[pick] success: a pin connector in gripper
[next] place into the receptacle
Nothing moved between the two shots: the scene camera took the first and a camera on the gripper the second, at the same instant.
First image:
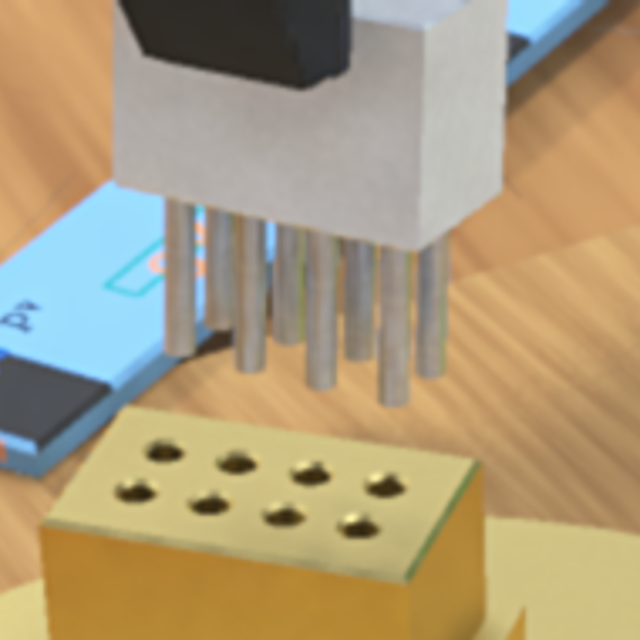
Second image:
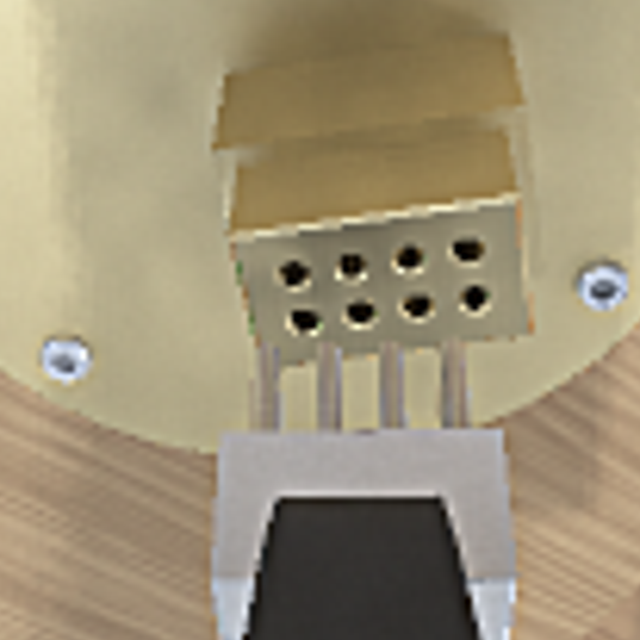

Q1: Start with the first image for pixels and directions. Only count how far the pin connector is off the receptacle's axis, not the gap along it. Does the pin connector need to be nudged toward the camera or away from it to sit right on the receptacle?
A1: Toward it
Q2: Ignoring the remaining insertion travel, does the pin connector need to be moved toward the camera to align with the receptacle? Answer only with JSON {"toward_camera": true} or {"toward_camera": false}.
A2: {"toward_camera": true}
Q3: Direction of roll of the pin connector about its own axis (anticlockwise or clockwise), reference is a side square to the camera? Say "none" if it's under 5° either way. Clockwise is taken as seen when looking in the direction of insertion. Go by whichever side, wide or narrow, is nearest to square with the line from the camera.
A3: clockwise
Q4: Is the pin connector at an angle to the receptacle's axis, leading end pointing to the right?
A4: no
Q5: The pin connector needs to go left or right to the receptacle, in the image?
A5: Left
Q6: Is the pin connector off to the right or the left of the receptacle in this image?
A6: The right
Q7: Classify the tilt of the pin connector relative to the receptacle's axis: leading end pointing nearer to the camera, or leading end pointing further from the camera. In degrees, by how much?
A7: nearer, 7°
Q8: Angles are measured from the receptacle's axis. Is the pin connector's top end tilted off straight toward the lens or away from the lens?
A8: Away from the lens, 7 degrees.
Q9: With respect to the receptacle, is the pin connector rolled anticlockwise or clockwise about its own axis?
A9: clockwise
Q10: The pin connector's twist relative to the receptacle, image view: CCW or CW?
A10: CW
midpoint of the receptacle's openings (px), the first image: (261, 488)
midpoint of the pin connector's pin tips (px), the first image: (304, 362)
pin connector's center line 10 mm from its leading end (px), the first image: (306, 213)
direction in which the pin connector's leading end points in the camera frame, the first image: [-0.02, 0.86, 0.52]
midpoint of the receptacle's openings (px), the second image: (385, 288)
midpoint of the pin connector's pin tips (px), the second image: (359, 370)
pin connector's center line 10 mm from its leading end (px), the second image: (361, 461)
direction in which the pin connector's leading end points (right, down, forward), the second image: [-0.02, -0.73, 0.68]
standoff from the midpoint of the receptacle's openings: 8.6 mm
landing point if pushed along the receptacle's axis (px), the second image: (359, 310)
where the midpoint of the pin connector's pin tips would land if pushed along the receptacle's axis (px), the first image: (310, 478)
